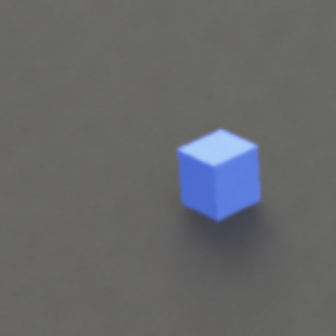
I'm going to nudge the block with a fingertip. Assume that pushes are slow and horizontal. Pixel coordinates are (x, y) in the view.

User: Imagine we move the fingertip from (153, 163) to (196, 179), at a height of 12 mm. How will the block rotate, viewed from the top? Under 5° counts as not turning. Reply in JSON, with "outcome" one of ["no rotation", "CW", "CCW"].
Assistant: {"outcome": "CCW"}

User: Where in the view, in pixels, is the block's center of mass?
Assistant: (219, 175)

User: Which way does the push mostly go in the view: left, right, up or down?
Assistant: right
